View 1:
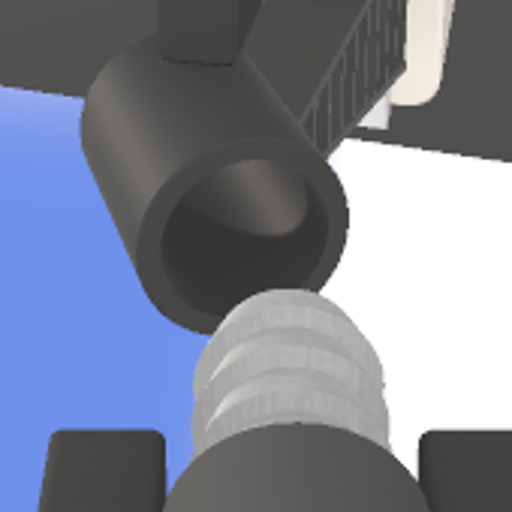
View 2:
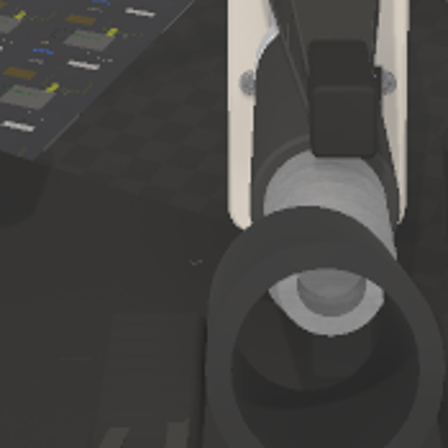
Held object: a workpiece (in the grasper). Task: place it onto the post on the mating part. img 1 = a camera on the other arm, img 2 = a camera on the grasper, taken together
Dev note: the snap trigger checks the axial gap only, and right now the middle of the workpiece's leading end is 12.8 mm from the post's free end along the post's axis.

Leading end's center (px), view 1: [245, 239]
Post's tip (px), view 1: [287, 349]
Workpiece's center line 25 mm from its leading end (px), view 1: [180, 128]
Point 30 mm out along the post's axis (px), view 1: [279, 176]
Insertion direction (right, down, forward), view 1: [0.00, 0.34, -0.94]
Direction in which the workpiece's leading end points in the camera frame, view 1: [0.30, 0.28, -0.91]
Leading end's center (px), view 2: [307, 307]
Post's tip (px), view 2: [331, 284]
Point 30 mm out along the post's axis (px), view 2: [343, 430]
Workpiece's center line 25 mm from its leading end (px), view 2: [323, 361]
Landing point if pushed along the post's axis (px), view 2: [304, 254]
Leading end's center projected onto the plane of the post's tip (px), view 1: [246, 319]

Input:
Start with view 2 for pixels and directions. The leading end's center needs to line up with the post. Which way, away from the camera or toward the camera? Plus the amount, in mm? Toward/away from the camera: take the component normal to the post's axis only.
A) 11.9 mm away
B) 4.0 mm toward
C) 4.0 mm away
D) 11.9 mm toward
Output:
C

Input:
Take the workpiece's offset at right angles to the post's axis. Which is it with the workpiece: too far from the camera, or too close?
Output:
Too close to the camera, 4.0 mm.

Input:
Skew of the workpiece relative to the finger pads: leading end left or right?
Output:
Left

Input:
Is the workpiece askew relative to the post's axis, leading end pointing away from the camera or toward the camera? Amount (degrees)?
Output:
Away, 17°

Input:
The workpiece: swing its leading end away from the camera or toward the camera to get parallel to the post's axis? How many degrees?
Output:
Toward, 17°

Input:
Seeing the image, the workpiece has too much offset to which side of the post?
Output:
The left

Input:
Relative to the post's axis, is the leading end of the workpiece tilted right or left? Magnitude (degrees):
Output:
Left, 3°

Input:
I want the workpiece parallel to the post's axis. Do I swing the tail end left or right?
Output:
Left

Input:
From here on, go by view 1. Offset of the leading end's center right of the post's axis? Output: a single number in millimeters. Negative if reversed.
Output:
-3.7

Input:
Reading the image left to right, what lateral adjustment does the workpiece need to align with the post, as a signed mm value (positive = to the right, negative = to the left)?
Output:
+3.7 mm
